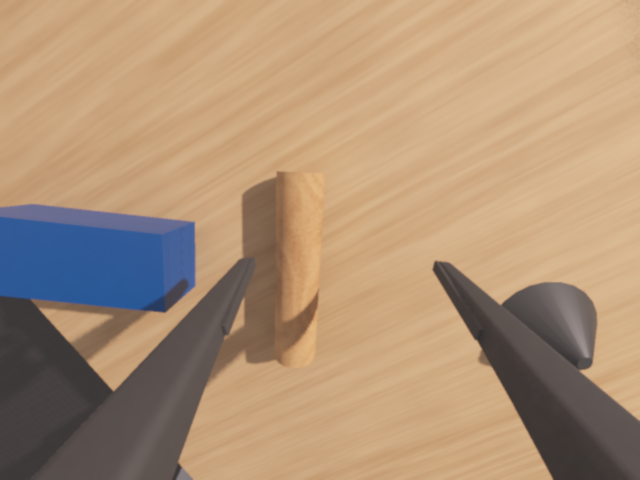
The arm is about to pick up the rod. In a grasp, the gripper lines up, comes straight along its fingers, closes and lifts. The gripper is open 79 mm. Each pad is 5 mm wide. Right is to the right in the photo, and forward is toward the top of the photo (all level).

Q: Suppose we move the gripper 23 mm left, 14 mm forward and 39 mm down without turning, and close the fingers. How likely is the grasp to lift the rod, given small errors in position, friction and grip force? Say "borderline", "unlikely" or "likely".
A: likely
